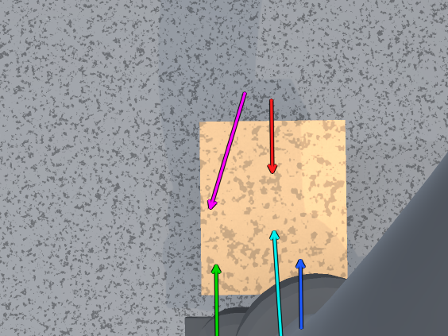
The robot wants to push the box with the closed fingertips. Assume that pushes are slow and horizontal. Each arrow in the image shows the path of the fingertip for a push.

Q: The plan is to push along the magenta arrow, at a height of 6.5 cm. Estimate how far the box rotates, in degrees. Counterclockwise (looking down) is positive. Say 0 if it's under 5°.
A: 37
